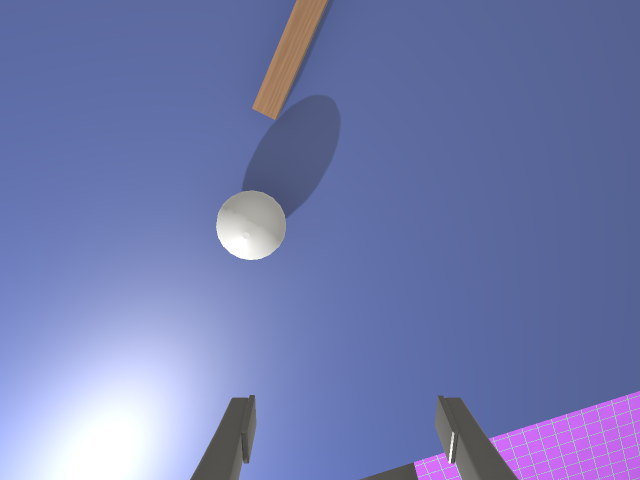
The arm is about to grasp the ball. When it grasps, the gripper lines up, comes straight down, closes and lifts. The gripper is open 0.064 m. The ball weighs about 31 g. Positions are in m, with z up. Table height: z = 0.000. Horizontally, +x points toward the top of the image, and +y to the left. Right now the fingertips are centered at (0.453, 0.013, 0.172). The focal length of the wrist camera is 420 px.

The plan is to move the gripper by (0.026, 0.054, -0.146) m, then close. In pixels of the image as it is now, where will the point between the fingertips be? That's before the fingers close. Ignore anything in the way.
(252, 226)

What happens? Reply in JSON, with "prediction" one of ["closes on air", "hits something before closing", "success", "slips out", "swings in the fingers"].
{"prediction": "success"}

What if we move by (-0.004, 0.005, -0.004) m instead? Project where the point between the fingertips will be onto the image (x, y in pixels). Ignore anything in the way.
(330, 411)

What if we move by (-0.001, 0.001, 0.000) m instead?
(342, 411)
